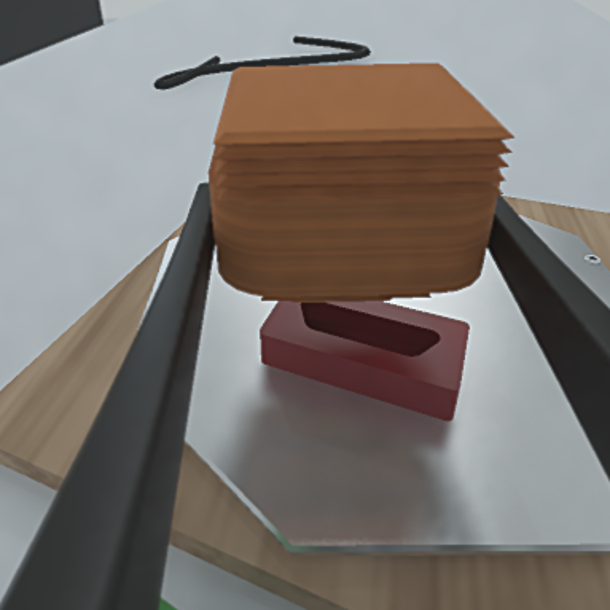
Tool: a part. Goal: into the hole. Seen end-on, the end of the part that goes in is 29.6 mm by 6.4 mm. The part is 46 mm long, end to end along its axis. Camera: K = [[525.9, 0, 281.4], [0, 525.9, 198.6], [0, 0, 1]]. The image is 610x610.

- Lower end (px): x=340, y=292
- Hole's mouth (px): x=364, y=327
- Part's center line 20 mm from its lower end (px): x=343, y=216
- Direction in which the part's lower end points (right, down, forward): [0.02, 0.87, 0.49]
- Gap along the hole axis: 9.6 mm
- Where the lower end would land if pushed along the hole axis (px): x=338, y=325
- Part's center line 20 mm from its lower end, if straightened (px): x=343, y=216
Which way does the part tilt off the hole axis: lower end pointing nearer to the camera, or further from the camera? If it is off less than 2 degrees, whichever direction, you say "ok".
ok
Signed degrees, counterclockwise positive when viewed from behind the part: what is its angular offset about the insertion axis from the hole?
+23
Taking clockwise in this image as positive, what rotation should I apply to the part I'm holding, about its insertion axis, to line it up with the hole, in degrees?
+23°
